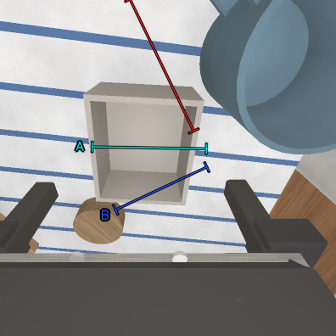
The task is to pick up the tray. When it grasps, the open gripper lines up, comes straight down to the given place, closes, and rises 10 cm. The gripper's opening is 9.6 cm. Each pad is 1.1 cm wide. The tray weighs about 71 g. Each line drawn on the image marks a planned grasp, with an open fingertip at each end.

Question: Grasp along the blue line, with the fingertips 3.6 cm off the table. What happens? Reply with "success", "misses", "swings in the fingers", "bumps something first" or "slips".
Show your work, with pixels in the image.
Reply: Open fingertips: [115, 209] and [206, 167]
Way in: clear.
The fingers overlap it by 1.1 cm from their tips.
They meet a corner or a slope.
That's too steep for friction to hold.
Answer: slips
